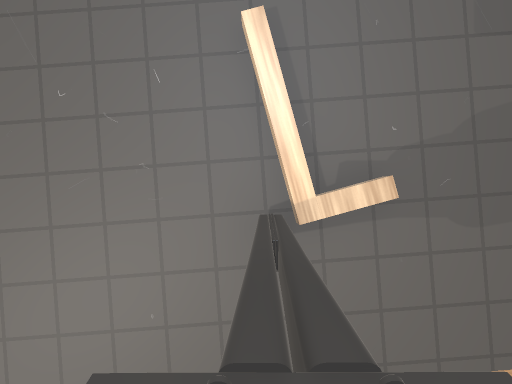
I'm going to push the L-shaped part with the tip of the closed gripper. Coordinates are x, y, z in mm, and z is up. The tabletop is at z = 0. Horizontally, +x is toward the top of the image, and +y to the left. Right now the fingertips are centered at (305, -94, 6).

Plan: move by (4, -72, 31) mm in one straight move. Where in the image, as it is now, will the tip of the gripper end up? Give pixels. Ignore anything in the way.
(414, 226)

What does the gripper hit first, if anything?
The L-shaped part
